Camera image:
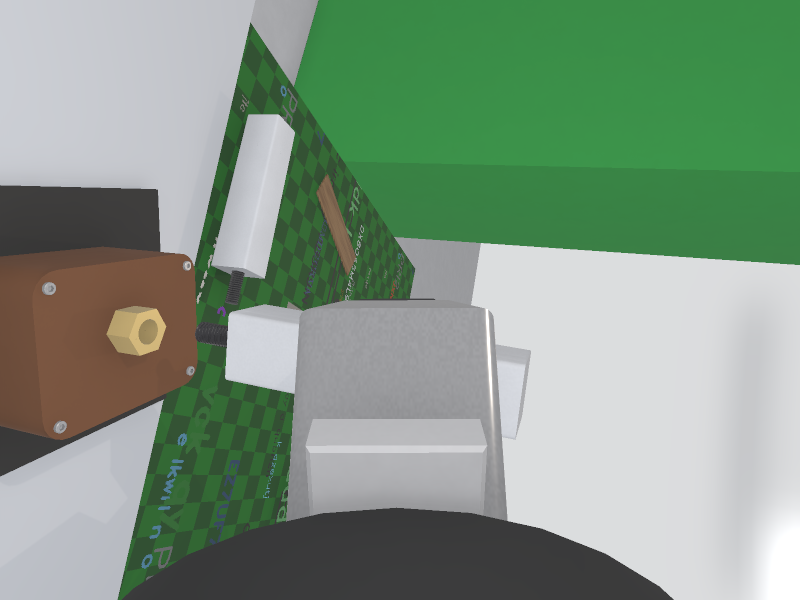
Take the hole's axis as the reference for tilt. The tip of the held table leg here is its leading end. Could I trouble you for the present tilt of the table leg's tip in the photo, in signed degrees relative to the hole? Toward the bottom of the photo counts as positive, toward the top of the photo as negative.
-2°
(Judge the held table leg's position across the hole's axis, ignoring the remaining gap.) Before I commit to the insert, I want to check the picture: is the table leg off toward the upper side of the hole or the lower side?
It's off toward the upper side in the picture.
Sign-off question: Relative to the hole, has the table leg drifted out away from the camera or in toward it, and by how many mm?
Out away from the camera, 5.5 mm
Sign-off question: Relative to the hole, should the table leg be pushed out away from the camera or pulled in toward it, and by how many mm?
In toward the camera, 5.5 mm
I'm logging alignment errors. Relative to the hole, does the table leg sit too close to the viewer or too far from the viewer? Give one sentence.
It sits too far from the viewer.
